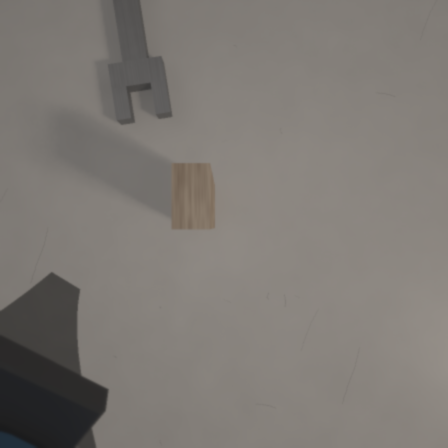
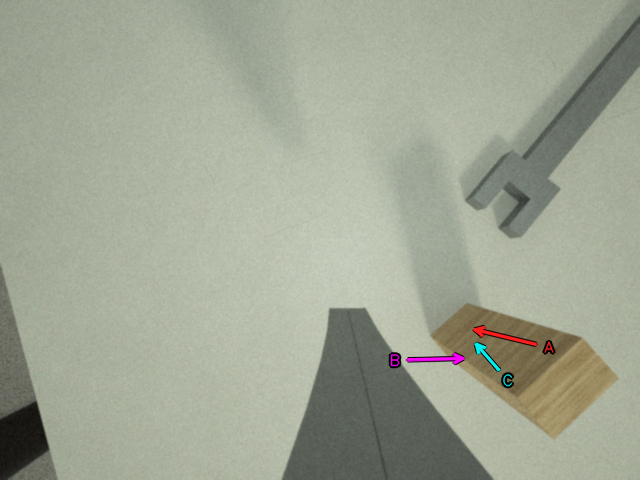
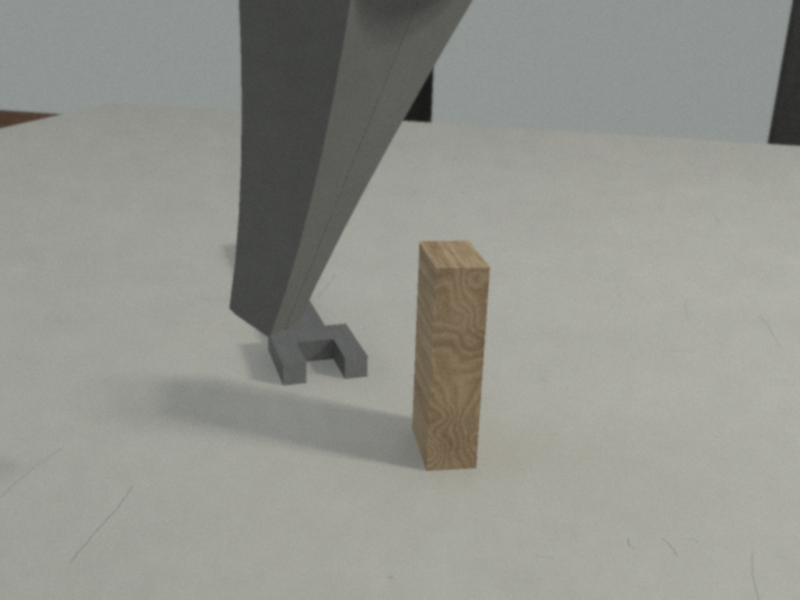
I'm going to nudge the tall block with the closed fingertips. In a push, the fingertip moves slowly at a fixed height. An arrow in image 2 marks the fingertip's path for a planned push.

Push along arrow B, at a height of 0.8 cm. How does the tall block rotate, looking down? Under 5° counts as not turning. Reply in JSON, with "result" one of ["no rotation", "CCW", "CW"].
{"result": "CCW"}
